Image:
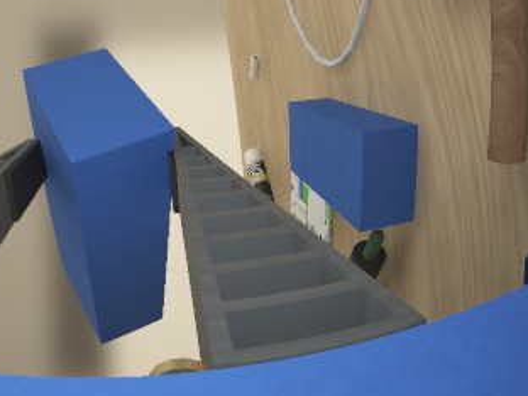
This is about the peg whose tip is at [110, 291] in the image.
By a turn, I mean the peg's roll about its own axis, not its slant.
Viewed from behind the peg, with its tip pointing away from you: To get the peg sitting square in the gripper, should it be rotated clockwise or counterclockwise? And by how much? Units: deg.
clockwise, 25°
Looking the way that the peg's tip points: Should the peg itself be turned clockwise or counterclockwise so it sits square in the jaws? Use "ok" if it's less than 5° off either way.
clockwise
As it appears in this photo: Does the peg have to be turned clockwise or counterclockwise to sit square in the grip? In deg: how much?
clockwise, 25°
